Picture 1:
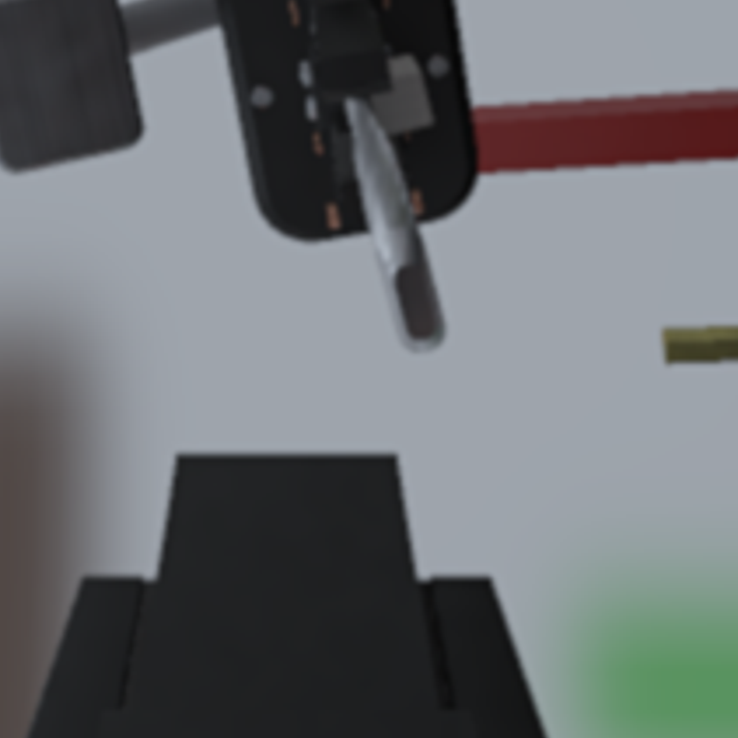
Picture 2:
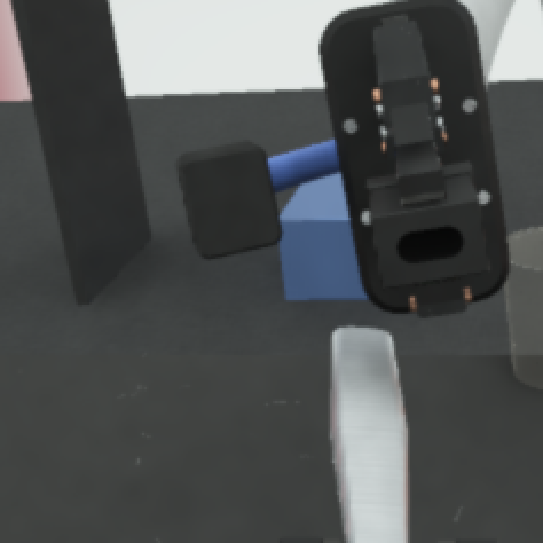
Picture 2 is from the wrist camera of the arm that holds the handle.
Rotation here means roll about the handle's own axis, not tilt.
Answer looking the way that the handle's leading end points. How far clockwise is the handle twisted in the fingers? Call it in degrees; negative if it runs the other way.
5
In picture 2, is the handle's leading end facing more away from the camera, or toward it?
away
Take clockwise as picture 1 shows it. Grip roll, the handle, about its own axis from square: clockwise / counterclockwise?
counterclockwise
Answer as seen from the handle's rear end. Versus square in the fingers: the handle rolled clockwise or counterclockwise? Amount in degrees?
clockwise, 5 deg
